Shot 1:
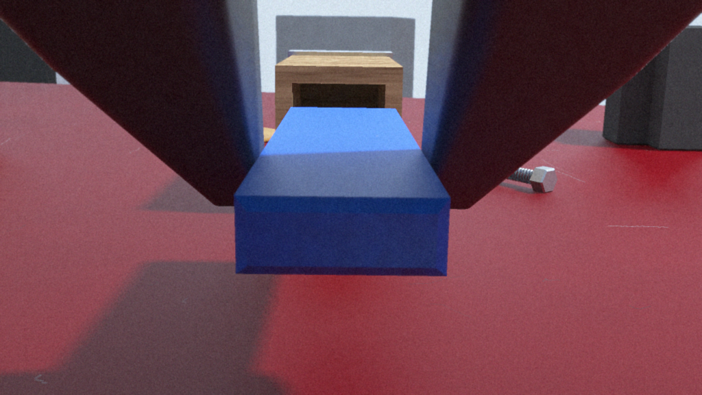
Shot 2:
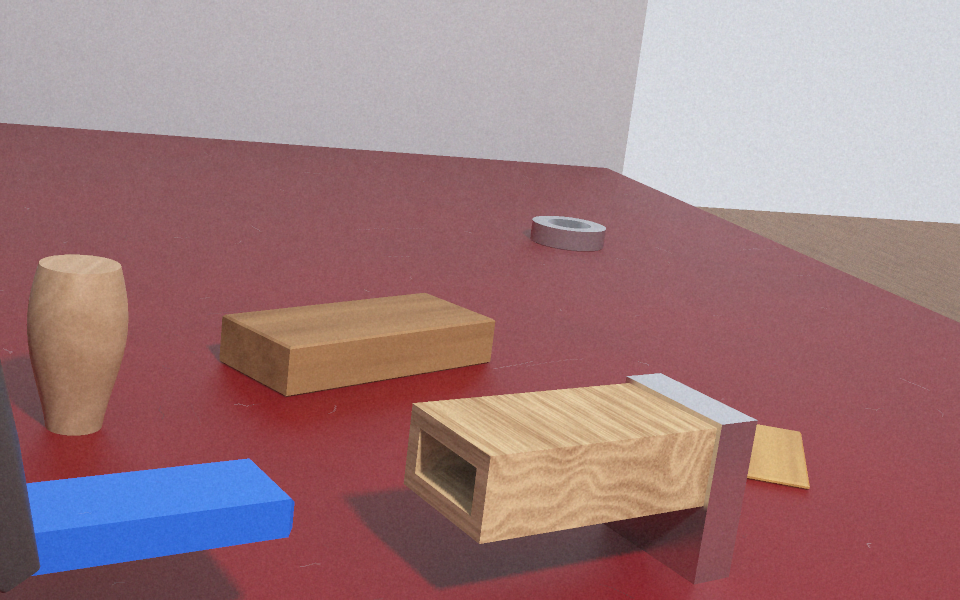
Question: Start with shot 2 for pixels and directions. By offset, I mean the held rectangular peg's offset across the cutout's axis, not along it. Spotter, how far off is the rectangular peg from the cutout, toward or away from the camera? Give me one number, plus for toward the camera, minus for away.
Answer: +0.9 mm

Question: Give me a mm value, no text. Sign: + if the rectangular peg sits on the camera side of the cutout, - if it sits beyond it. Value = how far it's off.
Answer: 0.9

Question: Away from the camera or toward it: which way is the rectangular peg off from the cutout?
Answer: toward
